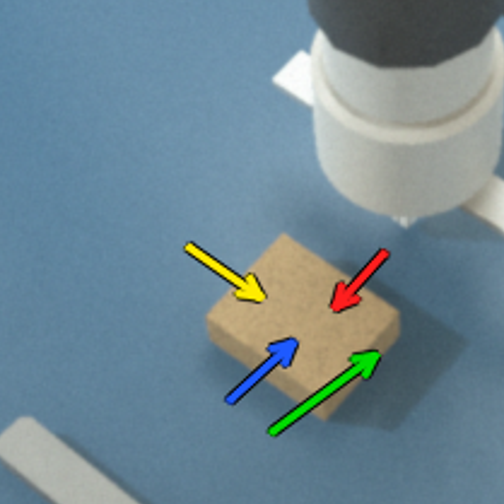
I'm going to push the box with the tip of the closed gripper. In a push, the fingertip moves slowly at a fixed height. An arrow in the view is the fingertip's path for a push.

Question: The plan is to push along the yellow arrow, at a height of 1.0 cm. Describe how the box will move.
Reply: It slides along with almost no turn.
